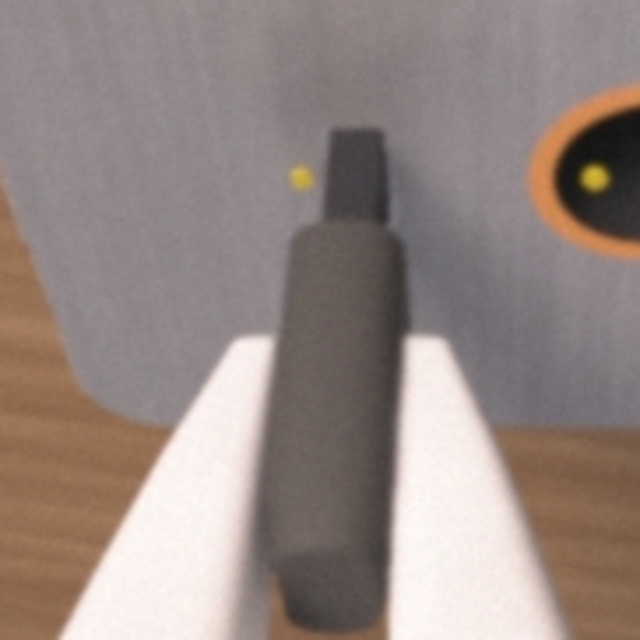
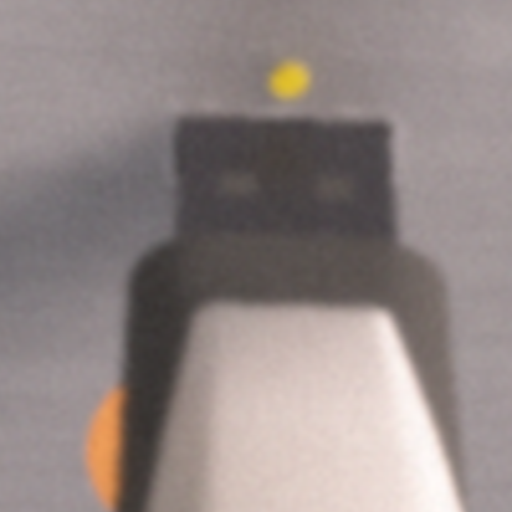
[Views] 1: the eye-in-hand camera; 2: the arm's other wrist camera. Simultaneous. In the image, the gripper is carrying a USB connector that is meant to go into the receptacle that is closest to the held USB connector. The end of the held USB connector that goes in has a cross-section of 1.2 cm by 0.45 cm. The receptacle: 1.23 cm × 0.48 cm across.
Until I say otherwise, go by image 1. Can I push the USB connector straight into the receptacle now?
Yes. It's lined up and straight, so slide it straight in.

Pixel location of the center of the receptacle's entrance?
[360, 177]

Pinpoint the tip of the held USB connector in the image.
[359, 178]

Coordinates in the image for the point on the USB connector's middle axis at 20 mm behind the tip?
[346, 356]

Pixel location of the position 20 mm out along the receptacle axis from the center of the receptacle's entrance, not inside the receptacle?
[348, 355]

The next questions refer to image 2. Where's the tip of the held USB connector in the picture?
[283, 149]

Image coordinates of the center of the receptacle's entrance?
[283, 149]

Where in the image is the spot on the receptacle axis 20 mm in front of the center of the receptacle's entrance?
[287, 407]

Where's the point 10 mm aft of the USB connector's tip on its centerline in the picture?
[285, 270]

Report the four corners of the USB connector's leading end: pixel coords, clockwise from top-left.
[179, 115], [392, 123], [385, 183], [176, 175]

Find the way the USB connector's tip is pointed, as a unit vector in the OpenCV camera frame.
[0.00, -0.66, 0.75]

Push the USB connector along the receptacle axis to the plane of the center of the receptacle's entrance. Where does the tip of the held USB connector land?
[283, 148]

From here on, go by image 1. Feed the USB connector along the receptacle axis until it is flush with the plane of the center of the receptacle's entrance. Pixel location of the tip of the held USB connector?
[359, 177]
